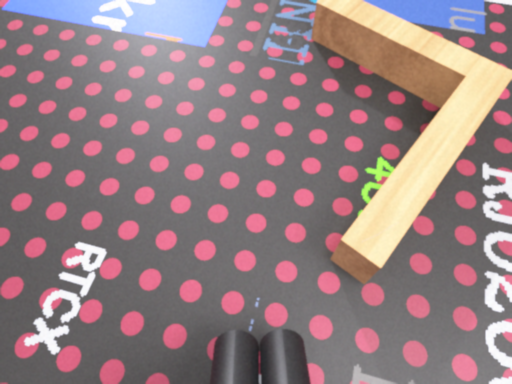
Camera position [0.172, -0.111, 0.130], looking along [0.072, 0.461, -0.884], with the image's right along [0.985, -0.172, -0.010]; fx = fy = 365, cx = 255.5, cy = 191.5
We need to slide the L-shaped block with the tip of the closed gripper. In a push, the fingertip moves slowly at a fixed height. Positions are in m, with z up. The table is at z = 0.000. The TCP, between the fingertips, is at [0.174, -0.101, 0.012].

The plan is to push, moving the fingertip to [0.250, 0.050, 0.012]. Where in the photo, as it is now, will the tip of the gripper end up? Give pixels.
[353, 0]

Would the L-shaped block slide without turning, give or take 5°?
No
